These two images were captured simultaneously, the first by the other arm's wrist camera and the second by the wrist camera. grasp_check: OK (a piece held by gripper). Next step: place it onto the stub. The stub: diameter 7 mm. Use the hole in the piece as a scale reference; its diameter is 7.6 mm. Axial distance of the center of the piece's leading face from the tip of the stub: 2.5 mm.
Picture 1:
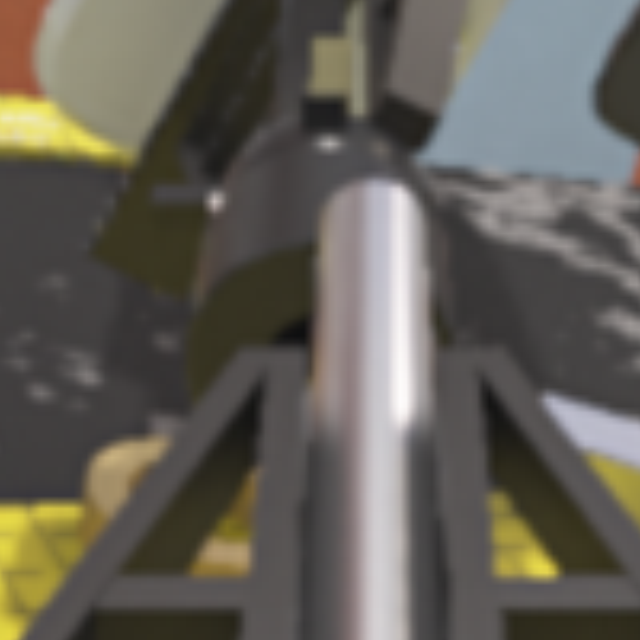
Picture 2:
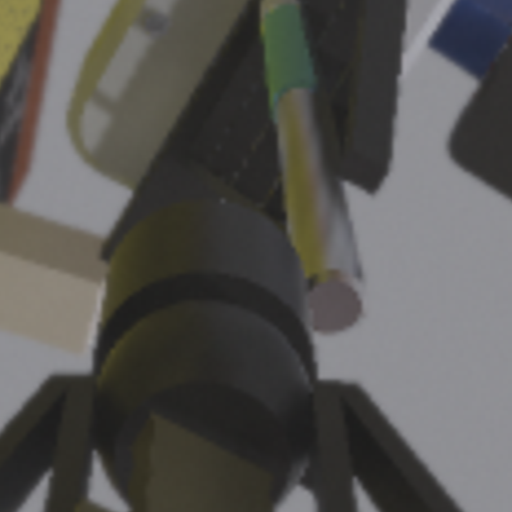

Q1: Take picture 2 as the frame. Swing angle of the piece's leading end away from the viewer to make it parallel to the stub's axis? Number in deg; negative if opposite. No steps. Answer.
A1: 0
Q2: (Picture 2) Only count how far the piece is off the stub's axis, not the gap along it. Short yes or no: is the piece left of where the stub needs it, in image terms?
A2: Yes
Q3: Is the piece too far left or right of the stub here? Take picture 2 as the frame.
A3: left
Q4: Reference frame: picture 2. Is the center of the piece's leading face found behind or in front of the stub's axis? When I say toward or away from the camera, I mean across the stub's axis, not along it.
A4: In front
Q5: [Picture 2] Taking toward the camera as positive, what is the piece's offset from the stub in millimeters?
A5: 4 mm
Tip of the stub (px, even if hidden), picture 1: [372, 223]
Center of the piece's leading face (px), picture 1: [320, 362]
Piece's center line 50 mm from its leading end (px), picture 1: [333, 85]
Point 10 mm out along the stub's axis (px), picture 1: [372, 160]
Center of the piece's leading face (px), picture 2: [205, 291]
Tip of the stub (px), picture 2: [333, 306]
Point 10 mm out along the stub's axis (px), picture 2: [341, 358]
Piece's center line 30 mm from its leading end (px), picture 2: [202, 477]
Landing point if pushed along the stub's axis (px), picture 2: [206, 279]
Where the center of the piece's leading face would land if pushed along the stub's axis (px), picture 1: [319, 380]
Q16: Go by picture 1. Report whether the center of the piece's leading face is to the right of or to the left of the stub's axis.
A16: Left
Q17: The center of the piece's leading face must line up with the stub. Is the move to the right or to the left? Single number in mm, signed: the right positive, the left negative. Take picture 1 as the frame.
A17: 3
